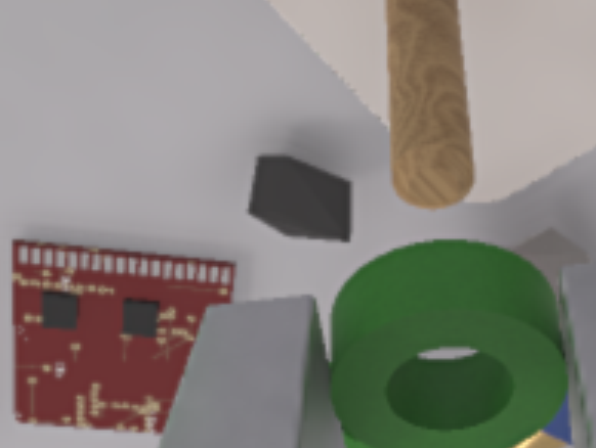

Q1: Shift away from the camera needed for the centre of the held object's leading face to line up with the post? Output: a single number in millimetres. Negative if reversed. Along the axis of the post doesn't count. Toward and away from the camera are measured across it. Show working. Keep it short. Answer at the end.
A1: Leading end at (444,318), post at (434,188)
Gap along the axis ≈ 29.7 mm
Pushed straight on, it lands at (432,133)
Its miss has a component of 55.0 px towards the camera
Scale that way ≈ 6.96 px/mm
Offset = 55.0 / 6.96 = 7.9 mm
Final answer: 7.9

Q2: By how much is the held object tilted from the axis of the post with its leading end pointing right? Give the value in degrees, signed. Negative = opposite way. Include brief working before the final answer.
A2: Leading end at (444,318)
10 mm back along its center line: (450,399)
If it were straight, that would be at (450,395)
The difference has a component of 0.4 px right
At about 11.01 px/mm, that's 0.4 / 11.01 = 0.0 mm
Its rear end leans asin(0.0 / 10) = 0° that way
Final answer: 0
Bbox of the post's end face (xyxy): [408, 168, 458, 207]
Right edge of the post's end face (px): (458,186)
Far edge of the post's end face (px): (435,207)
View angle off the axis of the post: 39°
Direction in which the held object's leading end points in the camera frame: [-0.10, -0.71, 0.70]
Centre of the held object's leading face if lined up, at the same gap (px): (446,375)
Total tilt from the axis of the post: 3°
